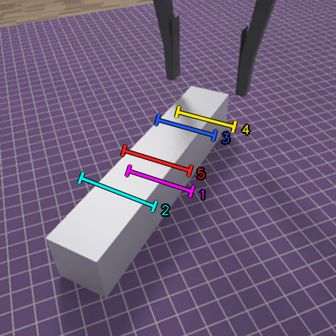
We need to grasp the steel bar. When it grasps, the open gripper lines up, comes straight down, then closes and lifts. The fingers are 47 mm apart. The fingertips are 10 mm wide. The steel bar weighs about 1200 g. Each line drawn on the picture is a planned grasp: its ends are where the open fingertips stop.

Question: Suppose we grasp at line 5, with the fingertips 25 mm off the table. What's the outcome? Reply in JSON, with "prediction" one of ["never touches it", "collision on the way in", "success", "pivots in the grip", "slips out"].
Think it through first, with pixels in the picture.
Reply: Open fingertips: (123, 150) and (190, 170)
Way in: clear.
The fingers overlap it by 6 mm from their tips.
Width at the pads: 30 mm
Once gripped, the pads press on it head-on.
Weight: about 1200 g
Center of mass: (157, 170), 1 mm horizontally from the middle of where it's gripped
The pads can hold that.
Answer: {"prediction": "success"}
